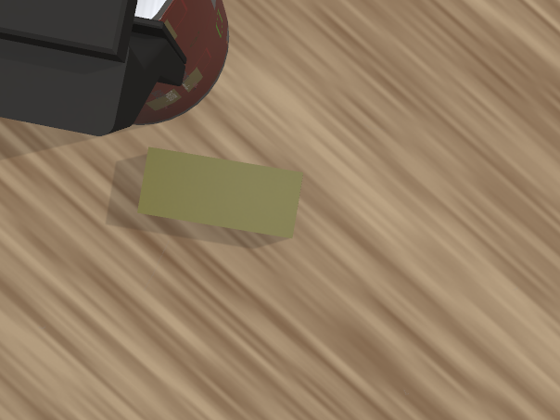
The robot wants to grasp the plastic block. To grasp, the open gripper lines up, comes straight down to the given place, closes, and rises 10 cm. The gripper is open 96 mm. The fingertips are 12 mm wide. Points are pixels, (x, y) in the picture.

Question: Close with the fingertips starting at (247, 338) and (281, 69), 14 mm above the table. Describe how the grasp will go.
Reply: It's held firmly, and lifts cleanly.
